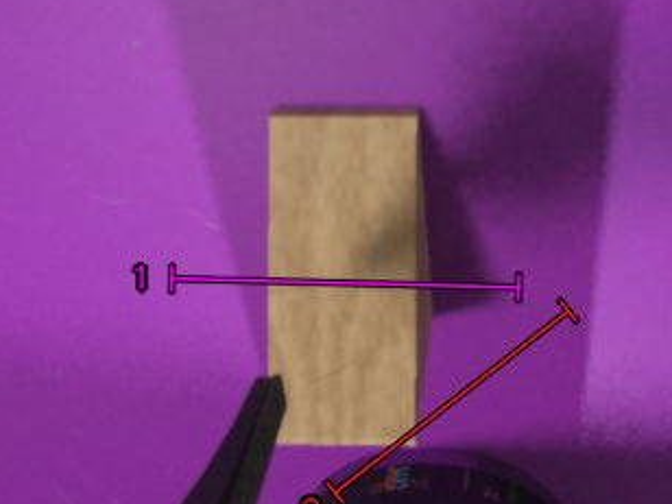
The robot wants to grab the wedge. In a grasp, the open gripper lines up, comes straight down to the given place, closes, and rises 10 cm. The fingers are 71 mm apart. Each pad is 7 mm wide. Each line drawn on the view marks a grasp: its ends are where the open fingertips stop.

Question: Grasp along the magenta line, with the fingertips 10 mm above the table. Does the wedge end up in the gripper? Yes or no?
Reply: Yes
